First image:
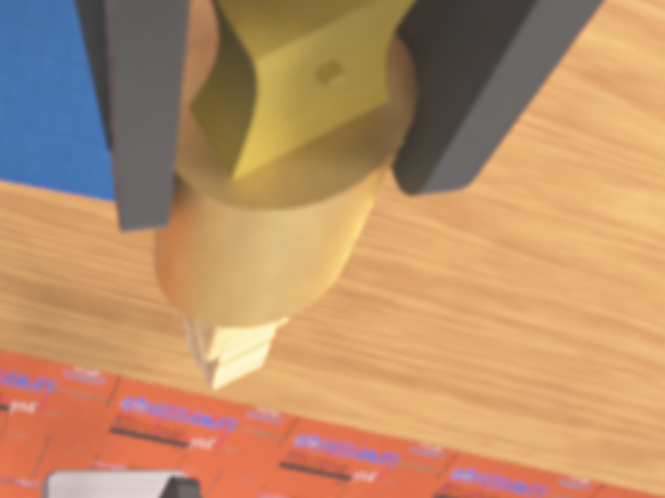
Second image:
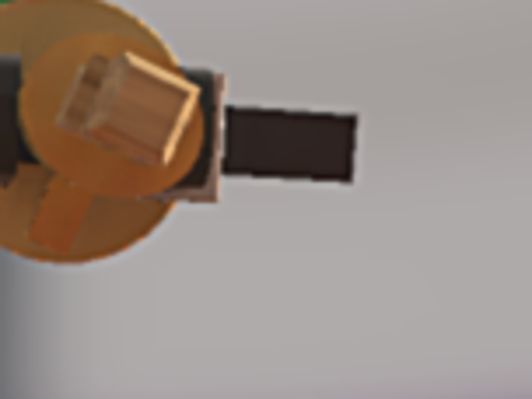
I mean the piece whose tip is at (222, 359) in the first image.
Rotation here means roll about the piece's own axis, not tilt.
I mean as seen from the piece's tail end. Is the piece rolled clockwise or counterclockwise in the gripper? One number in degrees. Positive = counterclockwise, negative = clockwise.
21
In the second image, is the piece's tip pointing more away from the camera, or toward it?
Toward
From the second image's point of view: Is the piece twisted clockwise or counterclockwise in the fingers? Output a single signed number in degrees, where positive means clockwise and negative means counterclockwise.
21
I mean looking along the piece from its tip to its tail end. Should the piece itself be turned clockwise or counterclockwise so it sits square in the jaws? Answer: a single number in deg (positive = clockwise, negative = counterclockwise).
-21
